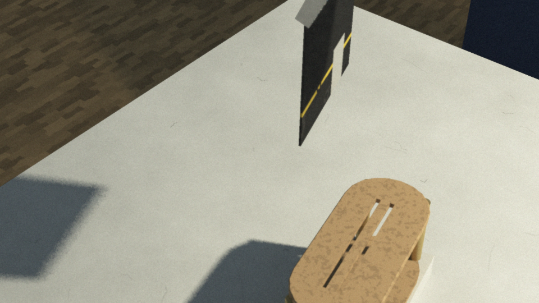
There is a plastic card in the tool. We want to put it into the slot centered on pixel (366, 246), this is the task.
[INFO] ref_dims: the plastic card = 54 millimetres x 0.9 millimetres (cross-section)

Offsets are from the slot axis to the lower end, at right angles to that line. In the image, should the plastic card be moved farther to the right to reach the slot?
Yes
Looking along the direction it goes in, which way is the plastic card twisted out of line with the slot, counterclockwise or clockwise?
It's twisted 4° counterclockwise out of line.
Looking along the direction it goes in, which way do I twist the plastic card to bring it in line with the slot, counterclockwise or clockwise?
Twist it 4° clockwise.
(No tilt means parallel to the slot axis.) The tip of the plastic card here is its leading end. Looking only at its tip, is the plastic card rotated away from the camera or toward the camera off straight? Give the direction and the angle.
Away from the camera, 4°
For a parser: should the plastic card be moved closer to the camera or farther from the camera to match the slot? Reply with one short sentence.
It should be moved closer to the camera.
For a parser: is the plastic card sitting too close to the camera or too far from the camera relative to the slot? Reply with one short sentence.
It is too far from the camera.
